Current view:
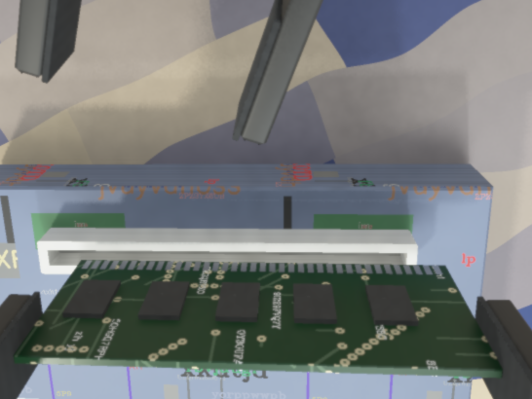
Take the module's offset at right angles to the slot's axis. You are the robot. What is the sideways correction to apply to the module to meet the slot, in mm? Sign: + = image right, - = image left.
-7.8 mm
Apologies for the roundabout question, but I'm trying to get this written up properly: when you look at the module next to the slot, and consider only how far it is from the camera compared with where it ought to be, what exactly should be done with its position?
Move it farther from the camera
